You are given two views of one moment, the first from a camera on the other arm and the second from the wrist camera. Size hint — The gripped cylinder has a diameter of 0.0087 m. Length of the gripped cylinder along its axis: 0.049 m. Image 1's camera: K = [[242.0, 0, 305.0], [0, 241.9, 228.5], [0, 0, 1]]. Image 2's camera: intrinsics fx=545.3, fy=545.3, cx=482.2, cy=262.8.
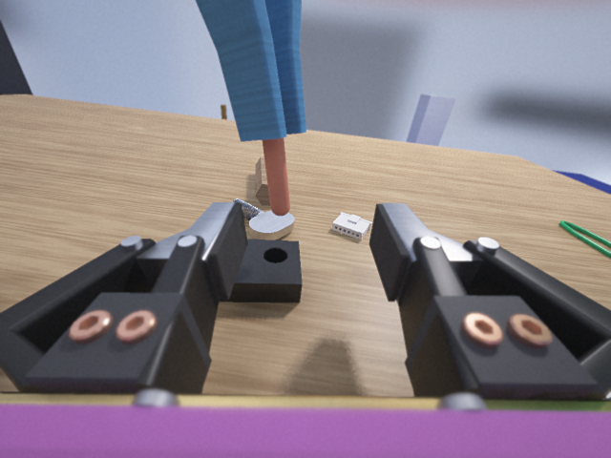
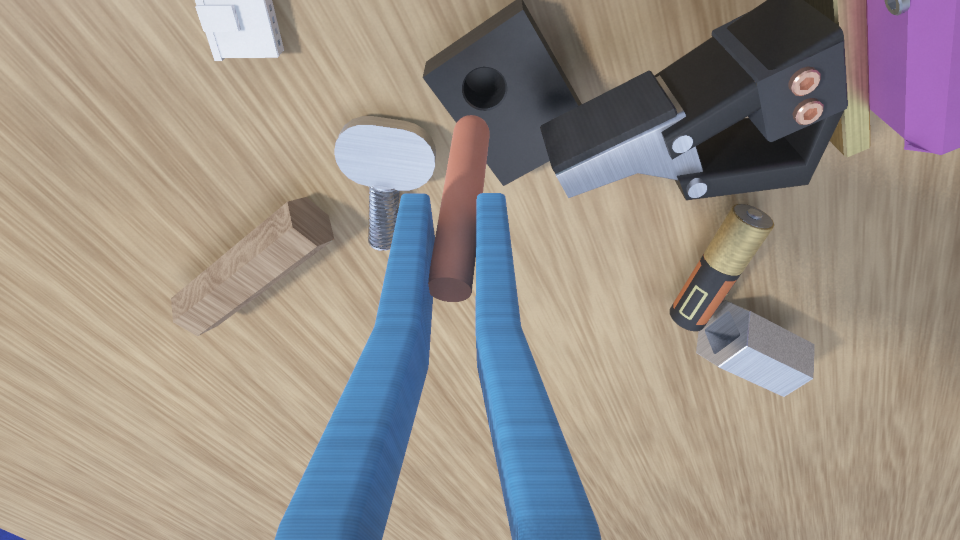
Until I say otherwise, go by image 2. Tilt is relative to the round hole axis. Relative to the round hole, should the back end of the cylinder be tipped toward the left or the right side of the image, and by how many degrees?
Toward the right side, 4 degrees
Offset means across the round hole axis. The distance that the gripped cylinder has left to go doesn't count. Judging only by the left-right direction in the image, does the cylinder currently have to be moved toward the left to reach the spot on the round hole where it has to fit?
No
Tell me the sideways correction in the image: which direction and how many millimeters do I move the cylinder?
Right, 2.8 mm
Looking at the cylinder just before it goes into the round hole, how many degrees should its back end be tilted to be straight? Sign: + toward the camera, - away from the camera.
+14°
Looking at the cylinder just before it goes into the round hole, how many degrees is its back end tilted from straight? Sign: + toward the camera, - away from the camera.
-14°
